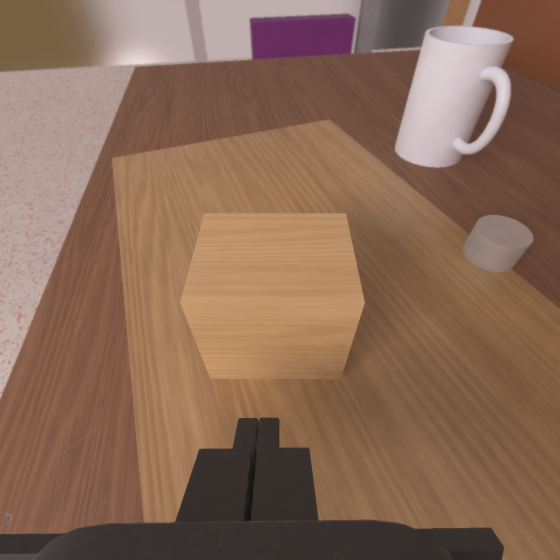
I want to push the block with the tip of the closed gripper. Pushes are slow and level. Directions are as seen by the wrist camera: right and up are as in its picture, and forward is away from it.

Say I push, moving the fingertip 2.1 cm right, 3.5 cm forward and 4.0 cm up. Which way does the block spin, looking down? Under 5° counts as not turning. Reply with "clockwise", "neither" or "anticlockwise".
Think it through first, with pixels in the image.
The push goes from (258, 427) to (301, 327).
In the image, it goes mostly up.
The center of mass is at (275, 299). Projected to the push's height, it's at (275, 311).
The push's line passes right of the center of mass.
Pushing up, right of the center of mass, turns it counterclockwise.
Answer: anticlockwise

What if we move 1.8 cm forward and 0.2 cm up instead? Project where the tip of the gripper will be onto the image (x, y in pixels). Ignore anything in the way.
(261, 407)

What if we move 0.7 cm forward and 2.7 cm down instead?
(259, 477)

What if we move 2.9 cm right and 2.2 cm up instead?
(324, 377)
